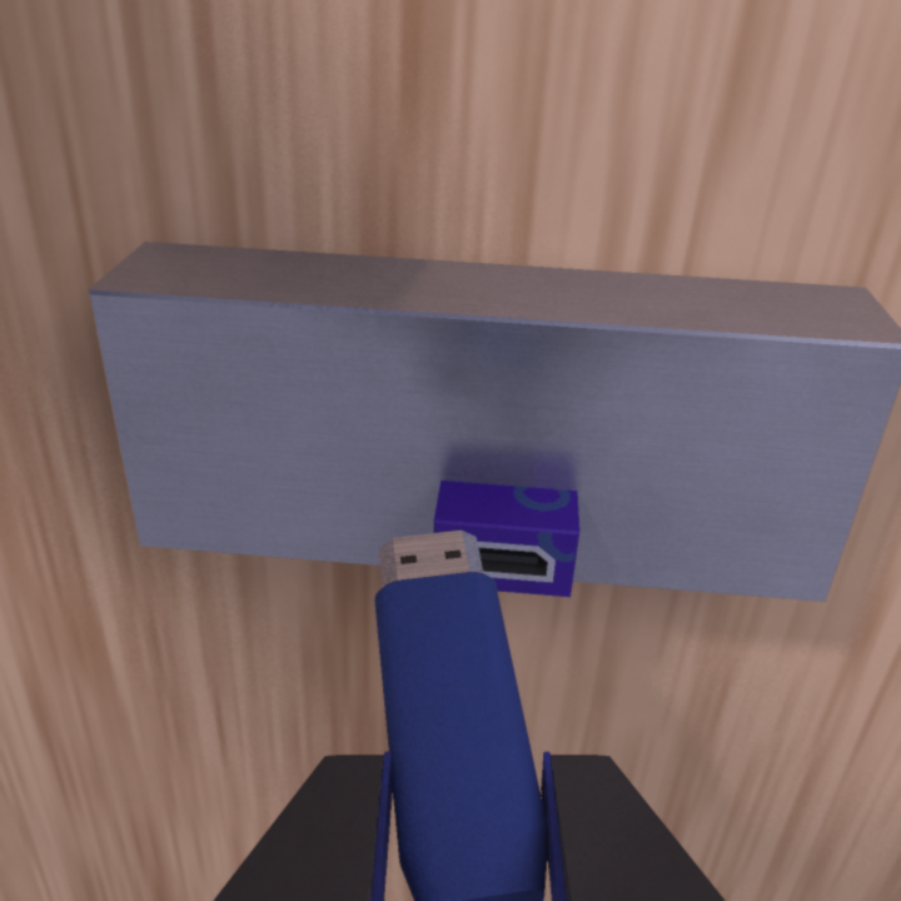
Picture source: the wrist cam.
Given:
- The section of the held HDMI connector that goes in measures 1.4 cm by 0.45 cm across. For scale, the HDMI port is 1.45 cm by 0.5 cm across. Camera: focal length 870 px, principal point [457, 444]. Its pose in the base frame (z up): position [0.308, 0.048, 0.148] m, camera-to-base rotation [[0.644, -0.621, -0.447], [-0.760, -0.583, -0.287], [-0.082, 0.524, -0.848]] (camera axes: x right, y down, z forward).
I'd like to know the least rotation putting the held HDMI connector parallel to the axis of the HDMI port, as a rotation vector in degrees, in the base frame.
[-19, 2, 0]
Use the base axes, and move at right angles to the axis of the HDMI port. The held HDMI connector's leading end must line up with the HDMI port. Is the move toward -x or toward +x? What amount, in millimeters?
-x, 3.7 mm
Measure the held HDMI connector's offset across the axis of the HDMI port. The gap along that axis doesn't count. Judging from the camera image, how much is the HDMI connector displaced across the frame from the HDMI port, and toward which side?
11.9 mm toward the left
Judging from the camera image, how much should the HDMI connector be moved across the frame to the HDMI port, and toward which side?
11.9 mm toward the right
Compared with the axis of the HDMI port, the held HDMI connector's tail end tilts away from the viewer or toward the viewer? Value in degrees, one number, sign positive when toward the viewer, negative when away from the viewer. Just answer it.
-13
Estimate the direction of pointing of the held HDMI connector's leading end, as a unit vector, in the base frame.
[0.04, 0.33, -0.94]
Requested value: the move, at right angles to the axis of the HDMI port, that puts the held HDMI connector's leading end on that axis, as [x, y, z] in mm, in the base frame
[-3.7, -17.3, 0.0]
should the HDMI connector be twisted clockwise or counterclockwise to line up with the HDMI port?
clockwise
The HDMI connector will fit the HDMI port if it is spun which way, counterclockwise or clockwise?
clockwise
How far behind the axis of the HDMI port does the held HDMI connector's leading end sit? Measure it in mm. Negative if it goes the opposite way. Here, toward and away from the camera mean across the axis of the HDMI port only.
-13.0
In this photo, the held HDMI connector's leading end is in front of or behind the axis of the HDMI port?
In front
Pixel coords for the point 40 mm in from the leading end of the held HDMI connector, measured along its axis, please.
[470, 825]
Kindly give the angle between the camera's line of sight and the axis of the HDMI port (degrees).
39 degrees
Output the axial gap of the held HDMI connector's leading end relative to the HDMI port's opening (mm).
13.9 mm
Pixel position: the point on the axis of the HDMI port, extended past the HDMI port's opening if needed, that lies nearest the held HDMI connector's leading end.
[500, 619]
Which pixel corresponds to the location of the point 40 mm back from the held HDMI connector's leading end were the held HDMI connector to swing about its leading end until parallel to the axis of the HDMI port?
[384, 780]
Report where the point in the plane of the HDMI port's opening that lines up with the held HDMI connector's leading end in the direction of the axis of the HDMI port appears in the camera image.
[437, 487]
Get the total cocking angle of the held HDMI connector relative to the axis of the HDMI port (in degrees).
19 degrees
